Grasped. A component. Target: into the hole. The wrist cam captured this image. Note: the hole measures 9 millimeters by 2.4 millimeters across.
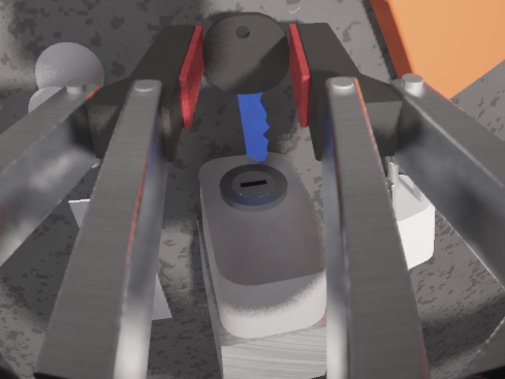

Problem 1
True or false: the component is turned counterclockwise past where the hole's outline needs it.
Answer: False
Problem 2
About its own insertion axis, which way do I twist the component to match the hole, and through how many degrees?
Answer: Counterclockwise, through 12 degrees.
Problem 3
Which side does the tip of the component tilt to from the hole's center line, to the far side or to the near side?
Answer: Far side
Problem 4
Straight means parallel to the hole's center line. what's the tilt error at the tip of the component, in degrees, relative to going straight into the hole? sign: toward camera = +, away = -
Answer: -2°
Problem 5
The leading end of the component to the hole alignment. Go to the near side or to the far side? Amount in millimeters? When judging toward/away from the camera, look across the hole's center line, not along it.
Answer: Near side, 2 mm
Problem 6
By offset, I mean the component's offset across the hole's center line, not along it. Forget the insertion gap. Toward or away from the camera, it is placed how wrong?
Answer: Too far away from the camera
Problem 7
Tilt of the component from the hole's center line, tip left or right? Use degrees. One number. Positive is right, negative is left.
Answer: 6
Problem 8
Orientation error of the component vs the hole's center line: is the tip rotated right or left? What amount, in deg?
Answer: Right, 6°
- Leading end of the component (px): (261, 159)
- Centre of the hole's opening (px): (253, 183)
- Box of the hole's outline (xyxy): [239, 179, 267, 187]
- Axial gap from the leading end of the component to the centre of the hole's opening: 9 mm
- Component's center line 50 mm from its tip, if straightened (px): (260, 17)
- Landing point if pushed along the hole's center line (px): (260, 179)
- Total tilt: 7°
